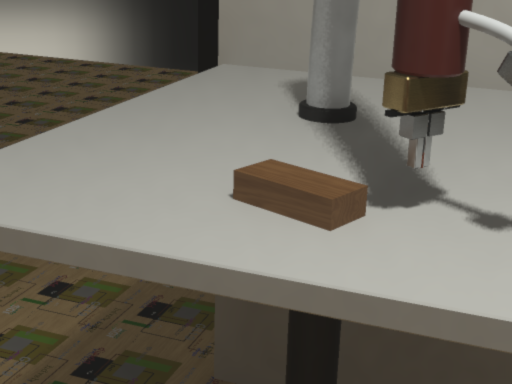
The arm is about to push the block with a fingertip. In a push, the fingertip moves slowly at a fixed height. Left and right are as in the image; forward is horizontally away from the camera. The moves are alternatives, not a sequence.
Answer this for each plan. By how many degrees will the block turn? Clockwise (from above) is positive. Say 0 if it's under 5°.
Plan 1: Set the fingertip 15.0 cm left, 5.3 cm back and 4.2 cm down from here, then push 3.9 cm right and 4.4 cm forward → -28
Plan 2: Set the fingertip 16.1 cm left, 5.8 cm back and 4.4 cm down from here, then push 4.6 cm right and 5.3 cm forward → -23
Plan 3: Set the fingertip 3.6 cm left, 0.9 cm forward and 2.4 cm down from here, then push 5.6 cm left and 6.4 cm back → 39
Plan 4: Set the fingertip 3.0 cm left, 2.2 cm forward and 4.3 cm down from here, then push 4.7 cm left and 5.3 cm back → 28
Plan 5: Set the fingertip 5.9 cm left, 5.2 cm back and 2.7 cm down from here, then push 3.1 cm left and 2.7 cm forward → 0
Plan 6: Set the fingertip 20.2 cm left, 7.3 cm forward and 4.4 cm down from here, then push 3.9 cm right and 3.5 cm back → 0
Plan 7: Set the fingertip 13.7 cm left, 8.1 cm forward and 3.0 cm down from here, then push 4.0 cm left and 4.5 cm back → -31
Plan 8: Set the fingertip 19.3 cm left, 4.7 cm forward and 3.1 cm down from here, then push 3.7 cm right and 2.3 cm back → 0
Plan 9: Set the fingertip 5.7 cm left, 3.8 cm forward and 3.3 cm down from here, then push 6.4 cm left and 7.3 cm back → 49
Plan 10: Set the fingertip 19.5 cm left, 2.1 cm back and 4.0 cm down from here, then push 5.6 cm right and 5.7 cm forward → 40
